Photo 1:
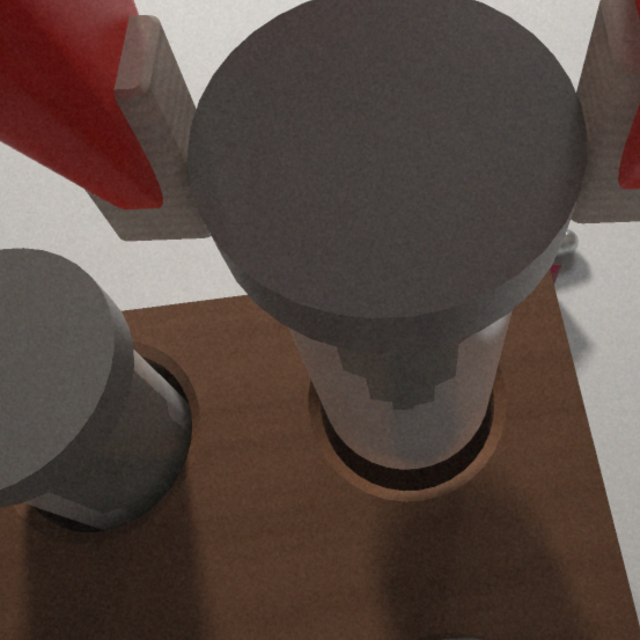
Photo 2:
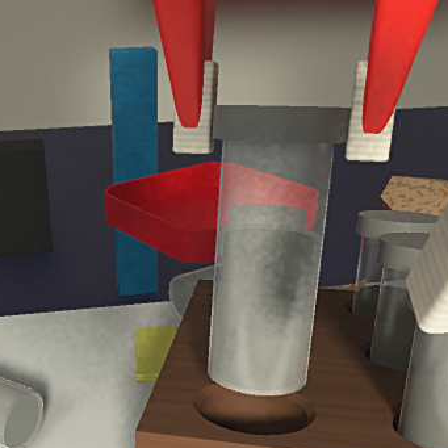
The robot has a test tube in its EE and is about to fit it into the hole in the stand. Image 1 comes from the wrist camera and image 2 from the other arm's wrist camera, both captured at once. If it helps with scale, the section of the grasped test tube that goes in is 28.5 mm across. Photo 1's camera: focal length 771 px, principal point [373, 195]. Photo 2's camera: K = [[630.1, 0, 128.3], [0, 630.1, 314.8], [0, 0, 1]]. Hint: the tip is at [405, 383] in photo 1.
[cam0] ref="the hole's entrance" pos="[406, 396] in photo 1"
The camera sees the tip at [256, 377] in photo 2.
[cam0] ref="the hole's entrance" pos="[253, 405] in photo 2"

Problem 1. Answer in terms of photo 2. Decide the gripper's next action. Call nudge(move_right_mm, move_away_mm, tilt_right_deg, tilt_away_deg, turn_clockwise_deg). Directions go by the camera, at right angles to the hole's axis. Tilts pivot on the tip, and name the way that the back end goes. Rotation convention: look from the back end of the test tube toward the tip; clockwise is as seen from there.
nudge(0.0, -0.3, 0, 0, 0)
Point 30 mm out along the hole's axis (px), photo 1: [402, 340]
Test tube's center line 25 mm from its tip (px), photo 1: [401, 332]
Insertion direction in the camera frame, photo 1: [0.06, 0.50, 0.86]
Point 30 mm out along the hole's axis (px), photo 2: [262, 309]
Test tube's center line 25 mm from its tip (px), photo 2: [263, 295]
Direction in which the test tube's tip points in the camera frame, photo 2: [-0.02, 0.95, 0.31]
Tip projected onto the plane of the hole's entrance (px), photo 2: [253, 405]
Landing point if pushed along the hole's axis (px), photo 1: [406, 397]
